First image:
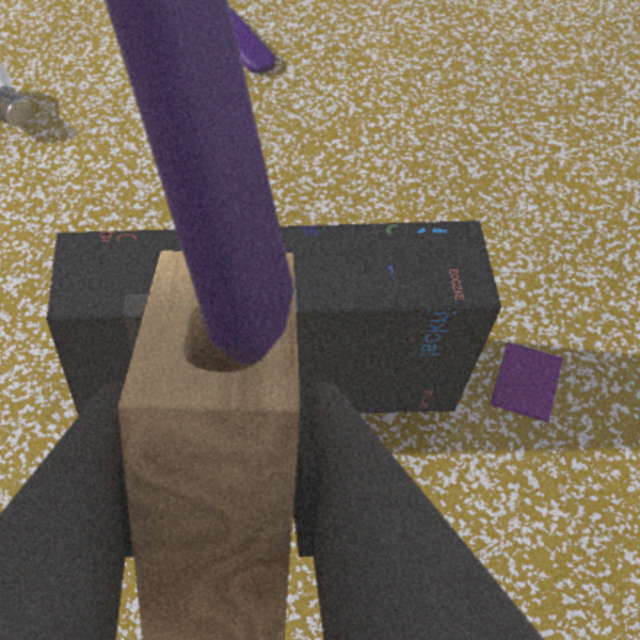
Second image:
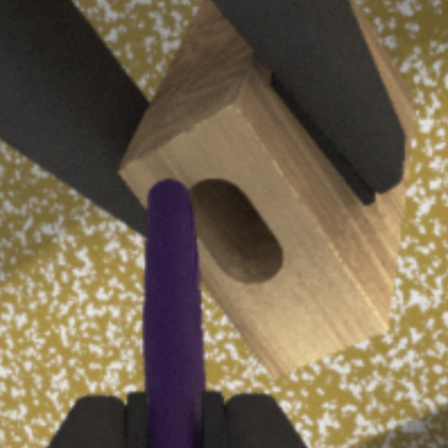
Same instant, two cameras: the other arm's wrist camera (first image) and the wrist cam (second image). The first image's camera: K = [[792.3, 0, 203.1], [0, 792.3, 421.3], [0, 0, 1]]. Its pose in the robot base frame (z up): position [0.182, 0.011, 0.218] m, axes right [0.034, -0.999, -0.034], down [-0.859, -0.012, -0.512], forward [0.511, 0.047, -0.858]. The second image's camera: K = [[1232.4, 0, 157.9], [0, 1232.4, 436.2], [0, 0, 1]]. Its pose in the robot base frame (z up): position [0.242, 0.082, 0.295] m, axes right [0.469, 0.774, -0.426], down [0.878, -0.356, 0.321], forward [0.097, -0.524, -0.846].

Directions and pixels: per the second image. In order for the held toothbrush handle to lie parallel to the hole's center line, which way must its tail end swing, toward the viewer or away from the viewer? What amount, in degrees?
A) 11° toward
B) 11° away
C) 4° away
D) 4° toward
B
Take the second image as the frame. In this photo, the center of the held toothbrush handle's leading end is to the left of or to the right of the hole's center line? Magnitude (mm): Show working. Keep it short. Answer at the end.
Leading end at (173, 216), hole at (233, 232)
Gap along the axis ≈ 2.8 mm
Pushed straight in, it lands at (177, 206)
Its miss has a component of 61.7 px to the left
Scale that way ≈ 7.5 px/mm
Offset = 61.7 / 7.5 = 8.2 mm
Answer: left, 8.2 mm
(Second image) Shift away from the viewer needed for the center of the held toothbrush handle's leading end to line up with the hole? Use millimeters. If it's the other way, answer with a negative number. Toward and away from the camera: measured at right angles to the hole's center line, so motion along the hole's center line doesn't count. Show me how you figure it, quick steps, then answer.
The second image: leading end at (173, 216), hole at (233, 232)
The first image: leading end at (261, 344), hole at (224, 333)
Let g be the gap along the axis, d the offset away from the second image's camera, and s the offset to the right in the second image
s ≈ -8.2 mm
In the second image it looks 0.4 mm out along the axis: 0.53 g + 0.85 d + 0.04 s = 0.4
In the first image it looks -1.2 mm out along the axis: 0.87 g + 0.29 d + 0.41 s = -1.2
Solving: g = 2.8 mm, d = -0.9 mm
Answer: +0.9
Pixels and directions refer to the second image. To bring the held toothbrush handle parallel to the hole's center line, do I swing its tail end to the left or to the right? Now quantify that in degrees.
left, 9°
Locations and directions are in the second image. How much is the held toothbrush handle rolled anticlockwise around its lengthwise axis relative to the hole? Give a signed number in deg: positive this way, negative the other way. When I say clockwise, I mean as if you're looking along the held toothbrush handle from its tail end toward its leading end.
-27
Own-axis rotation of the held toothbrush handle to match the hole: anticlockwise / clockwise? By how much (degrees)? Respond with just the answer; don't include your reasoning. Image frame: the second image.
anticlockwise, 27°
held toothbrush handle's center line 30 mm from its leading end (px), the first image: (184, 59)
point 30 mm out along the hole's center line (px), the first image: (224, 64)
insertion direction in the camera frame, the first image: [0.02, 0.80, 0.59]
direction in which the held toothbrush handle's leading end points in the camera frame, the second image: [0.01, -0.53, 0.85]
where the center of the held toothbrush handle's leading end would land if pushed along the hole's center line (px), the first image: (260, 365)
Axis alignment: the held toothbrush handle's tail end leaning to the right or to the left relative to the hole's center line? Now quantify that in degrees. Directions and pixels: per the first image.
left, 14°
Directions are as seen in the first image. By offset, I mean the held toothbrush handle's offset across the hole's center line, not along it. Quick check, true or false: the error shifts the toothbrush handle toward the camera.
True
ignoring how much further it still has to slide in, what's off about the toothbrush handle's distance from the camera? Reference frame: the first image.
it's too close
